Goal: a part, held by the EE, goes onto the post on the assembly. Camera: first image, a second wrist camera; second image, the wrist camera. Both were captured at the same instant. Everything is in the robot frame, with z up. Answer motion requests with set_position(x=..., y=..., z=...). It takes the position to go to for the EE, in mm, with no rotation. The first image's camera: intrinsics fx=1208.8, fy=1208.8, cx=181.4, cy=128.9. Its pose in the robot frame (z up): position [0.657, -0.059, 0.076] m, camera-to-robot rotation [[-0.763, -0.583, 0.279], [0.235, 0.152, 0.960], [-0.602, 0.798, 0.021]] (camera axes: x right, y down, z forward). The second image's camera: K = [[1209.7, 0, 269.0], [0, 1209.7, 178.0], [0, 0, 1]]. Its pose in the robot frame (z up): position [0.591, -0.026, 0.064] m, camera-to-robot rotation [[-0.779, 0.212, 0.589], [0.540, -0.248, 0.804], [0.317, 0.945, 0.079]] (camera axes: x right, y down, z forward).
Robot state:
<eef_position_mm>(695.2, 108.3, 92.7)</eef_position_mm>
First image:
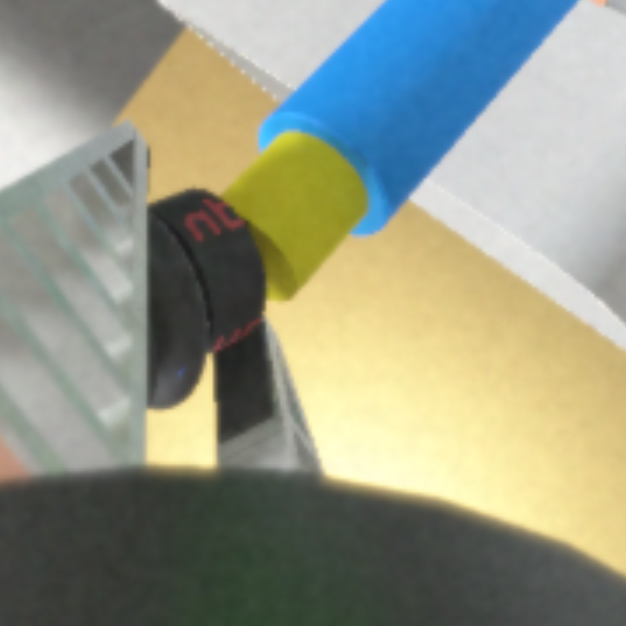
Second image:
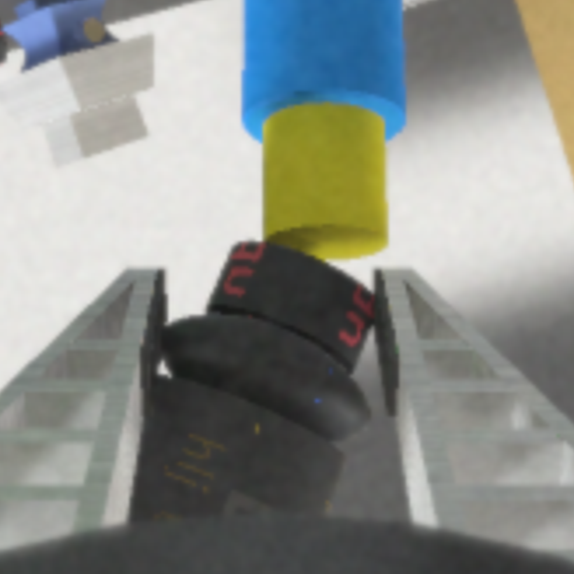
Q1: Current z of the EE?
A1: 92.7 mm
